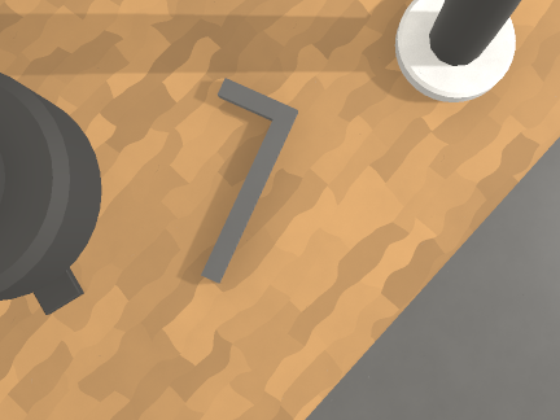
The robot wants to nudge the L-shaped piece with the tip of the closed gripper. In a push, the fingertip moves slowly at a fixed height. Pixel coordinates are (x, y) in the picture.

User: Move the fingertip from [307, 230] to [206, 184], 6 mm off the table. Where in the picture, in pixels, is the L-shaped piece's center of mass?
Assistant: [250, 169]

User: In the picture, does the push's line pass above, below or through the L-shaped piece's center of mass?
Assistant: Below it

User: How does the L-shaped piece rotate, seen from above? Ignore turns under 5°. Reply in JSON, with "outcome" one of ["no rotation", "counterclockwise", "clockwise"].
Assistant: {"outcome": "clockwise"}
